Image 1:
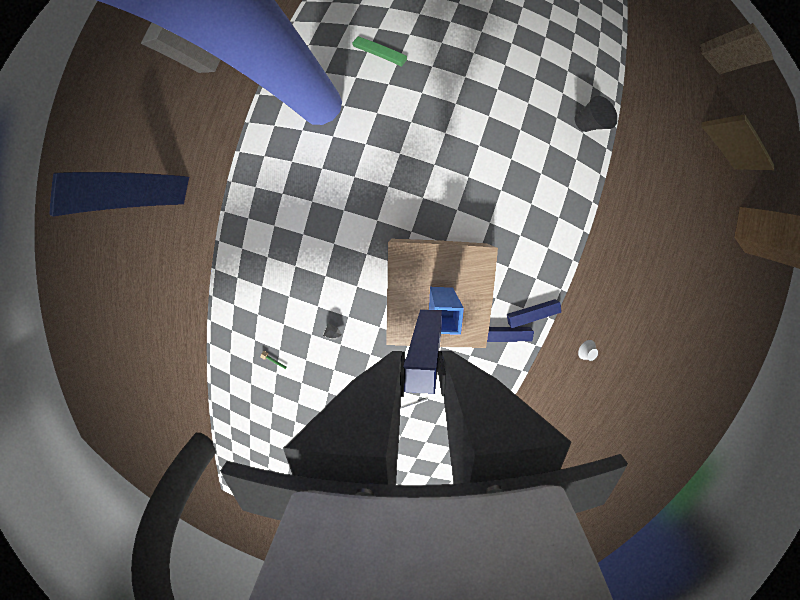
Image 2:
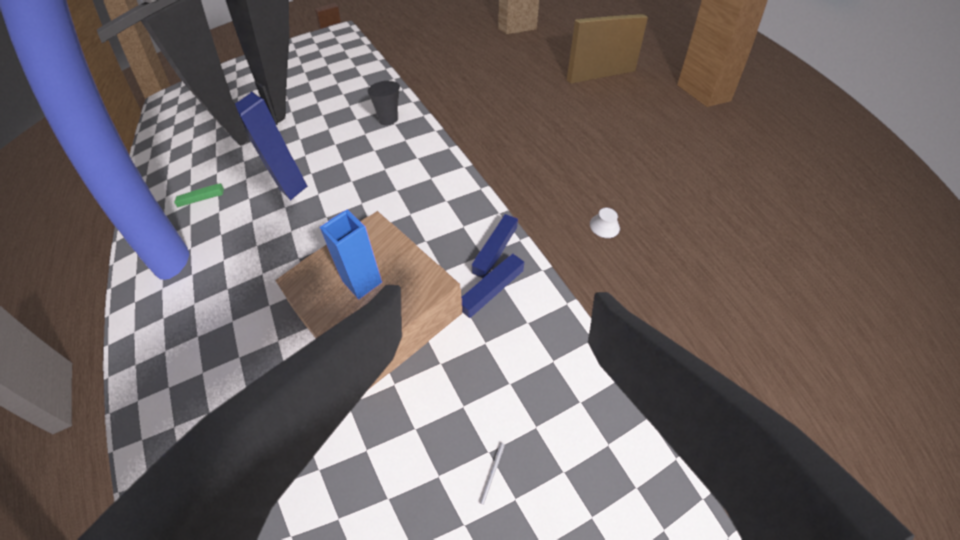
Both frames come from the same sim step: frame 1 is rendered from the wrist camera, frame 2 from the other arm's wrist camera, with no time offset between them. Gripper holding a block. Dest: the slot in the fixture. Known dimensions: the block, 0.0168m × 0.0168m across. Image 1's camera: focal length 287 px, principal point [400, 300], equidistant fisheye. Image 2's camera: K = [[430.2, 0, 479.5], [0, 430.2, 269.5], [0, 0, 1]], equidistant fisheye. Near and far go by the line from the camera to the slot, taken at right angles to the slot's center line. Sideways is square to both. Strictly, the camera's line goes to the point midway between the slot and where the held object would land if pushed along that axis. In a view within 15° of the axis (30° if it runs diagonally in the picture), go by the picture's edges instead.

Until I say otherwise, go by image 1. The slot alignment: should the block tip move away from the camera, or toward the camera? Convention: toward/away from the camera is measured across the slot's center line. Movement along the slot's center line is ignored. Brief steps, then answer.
Image 1: tip at [430, 319], slot at [448, 321]
Image 2: tip at [294, 189], slot at [341, 226]
Let g be the gap along the axis, d the offset away from image 1's camera, and s the offset to the right in image 1
s ≈ -14.2 mm
In image 1 it looks -5.3 mm out along the axis: 0.37 g + 0.93 d + 0.06 s = -5.3
In image 2 it looks 38.3 mm out along the axis: 0.71 g - 0.58 d + 0.41 s = 38.3
Solving: g = 44.0 mm, d = -22.3 mm
So: away
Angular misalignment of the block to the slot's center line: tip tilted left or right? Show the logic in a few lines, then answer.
Tip at [430, 319]
50 mm back along its center line: [425, 350]
If it were straight, that would be at [435, 347]
The difference has a component of 10.4 px left
At about 1.6 px/mm, that's 10.4 / 1.6 = 6.5 mm
Its back end leans asin(6.5 / 50) = 7° that way, so its tip points right
So: right
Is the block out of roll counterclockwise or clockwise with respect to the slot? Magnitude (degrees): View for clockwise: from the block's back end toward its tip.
counterclockwise, 3 degrees
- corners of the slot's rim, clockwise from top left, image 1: [438, 310], [459, 311], [457, 331], [436, 330]
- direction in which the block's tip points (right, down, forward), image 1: [0.17, -0.32, 0.93]
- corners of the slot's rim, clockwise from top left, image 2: [324, 226], [345, 212], [359, 226], [337, 240]
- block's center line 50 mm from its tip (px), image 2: [267, 141]
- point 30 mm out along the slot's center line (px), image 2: [332, 199]
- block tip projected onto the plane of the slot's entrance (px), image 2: [310, 228]
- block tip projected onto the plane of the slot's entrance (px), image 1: [428, 302]
